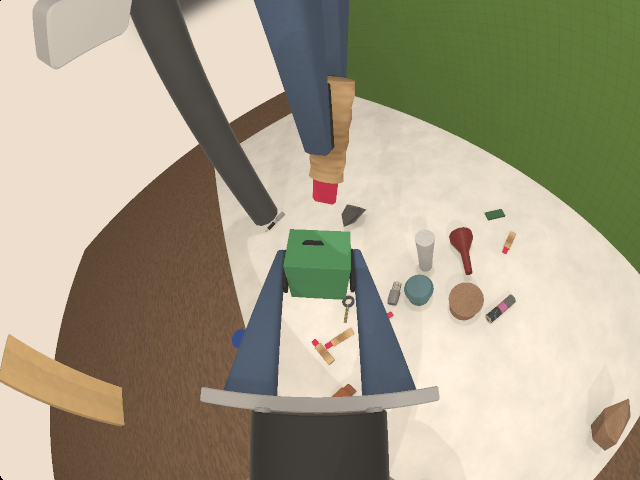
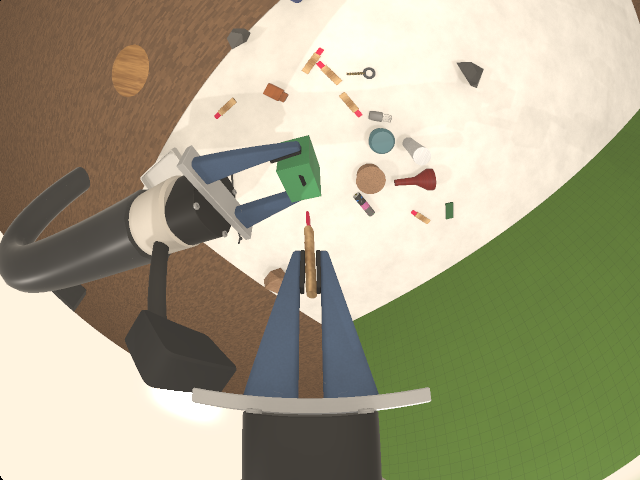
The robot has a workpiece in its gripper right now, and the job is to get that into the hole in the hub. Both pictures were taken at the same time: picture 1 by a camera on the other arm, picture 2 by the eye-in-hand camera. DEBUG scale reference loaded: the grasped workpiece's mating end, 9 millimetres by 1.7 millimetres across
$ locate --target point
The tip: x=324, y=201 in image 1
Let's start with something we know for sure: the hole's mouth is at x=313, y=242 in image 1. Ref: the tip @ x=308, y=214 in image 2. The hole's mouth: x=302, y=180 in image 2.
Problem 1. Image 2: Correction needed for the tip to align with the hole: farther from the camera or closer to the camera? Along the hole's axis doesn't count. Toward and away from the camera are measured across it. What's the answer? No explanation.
Closer
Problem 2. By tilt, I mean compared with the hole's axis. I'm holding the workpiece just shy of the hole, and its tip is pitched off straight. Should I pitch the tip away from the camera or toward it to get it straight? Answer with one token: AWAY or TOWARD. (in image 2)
AWAY
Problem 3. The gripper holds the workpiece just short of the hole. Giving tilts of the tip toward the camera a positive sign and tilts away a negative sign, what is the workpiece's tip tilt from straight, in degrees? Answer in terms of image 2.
+3°
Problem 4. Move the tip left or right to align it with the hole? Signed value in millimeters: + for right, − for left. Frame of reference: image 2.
-3.3
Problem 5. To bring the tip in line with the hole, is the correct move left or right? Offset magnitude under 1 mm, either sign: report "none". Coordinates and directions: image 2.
Left
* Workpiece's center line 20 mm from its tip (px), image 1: x=327, y=158
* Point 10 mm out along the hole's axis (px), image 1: x=312, y=228
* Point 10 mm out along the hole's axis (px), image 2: x=302, y=191
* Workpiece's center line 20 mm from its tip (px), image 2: x=309, y=245
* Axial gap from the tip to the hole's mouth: 23.8 mm
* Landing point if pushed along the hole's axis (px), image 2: x=308, y=185
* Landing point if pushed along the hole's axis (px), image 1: x=324, y=239
